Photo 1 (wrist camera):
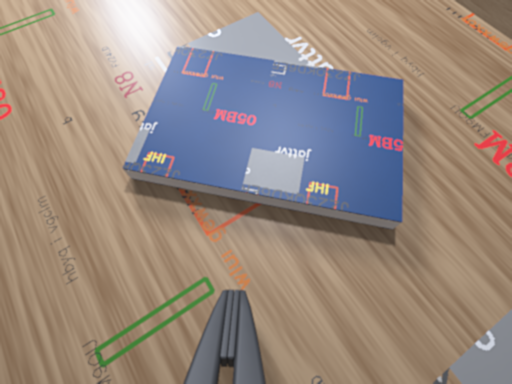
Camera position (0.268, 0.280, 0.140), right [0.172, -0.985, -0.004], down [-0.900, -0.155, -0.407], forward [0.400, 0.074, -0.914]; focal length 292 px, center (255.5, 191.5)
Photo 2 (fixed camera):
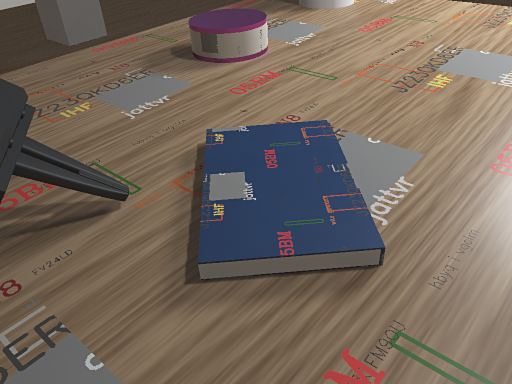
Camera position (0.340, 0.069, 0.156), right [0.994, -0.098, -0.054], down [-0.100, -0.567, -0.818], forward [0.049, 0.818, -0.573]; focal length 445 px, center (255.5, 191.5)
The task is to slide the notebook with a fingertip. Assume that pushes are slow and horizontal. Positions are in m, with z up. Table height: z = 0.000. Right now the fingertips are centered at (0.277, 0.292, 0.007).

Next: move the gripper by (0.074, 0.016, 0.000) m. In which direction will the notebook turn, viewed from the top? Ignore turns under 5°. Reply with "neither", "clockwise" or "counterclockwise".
clockwise

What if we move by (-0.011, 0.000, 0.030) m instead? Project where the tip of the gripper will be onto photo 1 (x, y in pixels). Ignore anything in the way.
(220, 320)
